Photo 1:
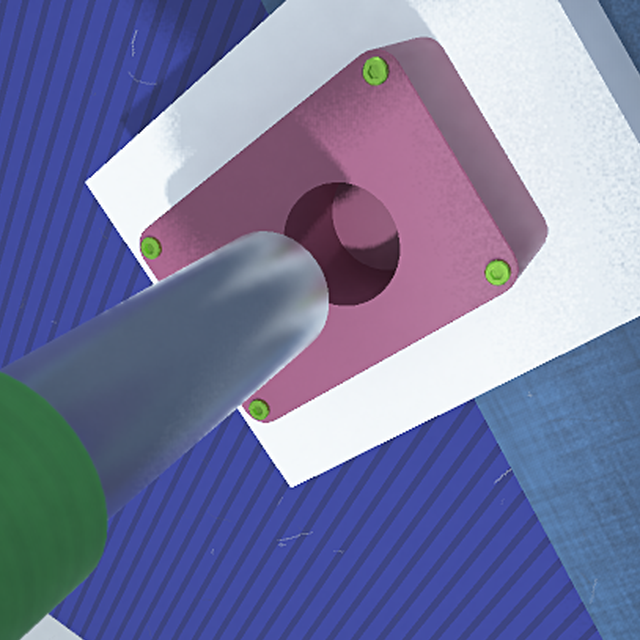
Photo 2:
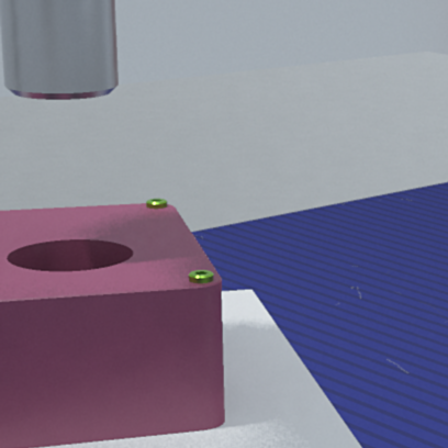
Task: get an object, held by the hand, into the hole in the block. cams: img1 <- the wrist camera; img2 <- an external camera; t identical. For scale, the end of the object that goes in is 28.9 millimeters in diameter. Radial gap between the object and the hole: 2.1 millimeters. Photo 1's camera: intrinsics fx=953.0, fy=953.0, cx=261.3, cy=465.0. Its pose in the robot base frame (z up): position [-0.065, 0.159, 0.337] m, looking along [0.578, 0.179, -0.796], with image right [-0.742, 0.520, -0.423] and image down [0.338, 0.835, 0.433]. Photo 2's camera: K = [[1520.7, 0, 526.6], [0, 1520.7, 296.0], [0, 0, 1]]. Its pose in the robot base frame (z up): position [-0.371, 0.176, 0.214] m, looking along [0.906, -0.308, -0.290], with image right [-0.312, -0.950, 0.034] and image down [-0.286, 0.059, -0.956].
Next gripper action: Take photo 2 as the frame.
It's lined up and straight, so slide it straight in.
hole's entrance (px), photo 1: [340, 245]
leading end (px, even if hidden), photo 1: [273, 292]
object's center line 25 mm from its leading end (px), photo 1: [223, 327]
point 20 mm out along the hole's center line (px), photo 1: [311, 265]
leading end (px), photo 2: [62, 91]
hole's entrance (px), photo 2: [70, 254]
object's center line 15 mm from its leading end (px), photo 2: [59, 34]
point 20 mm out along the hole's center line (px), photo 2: [66, 183]
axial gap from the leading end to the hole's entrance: 44.7 mm
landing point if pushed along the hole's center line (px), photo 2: [71, 255]
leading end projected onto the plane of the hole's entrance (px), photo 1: [342, 243]
